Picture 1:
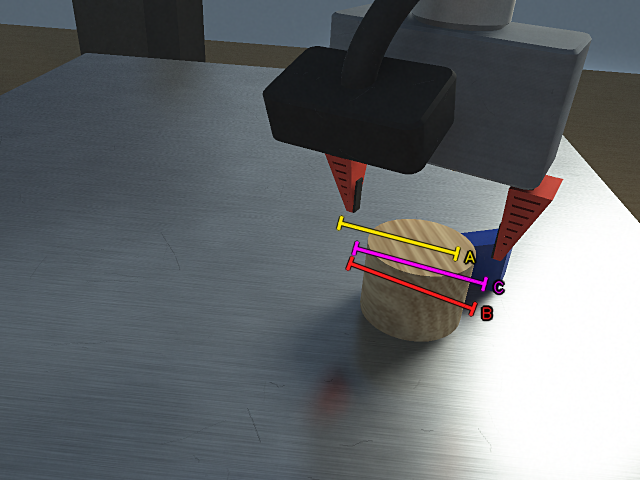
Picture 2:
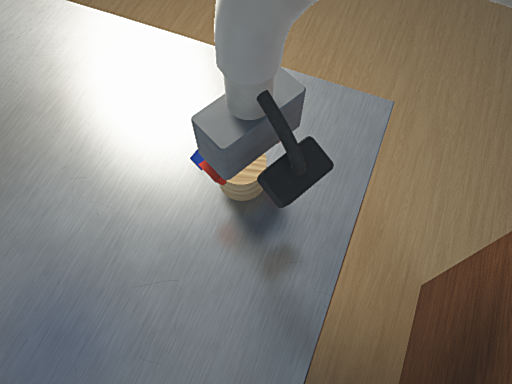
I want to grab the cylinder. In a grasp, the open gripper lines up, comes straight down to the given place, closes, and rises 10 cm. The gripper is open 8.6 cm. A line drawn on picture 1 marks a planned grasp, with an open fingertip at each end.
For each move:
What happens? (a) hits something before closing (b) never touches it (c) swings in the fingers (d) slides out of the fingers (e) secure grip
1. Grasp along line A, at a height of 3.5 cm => a
